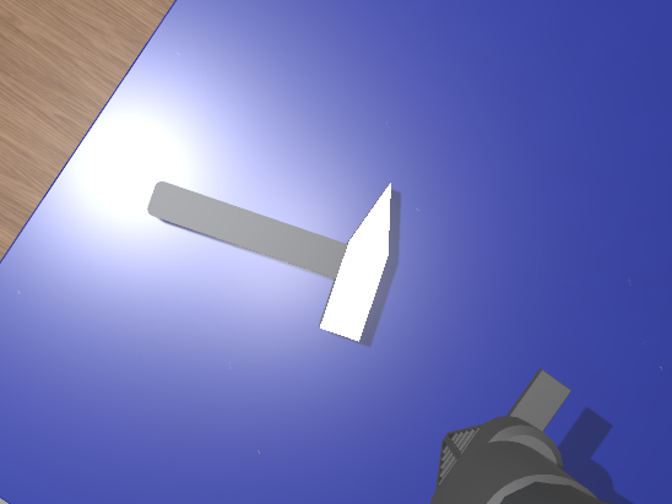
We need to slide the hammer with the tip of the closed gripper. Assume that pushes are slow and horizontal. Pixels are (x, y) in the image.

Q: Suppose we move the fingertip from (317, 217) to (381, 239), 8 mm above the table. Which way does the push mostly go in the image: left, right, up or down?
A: right

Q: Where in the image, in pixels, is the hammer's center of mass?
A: (349, 269)

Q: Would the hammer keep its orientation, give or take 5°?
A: No.
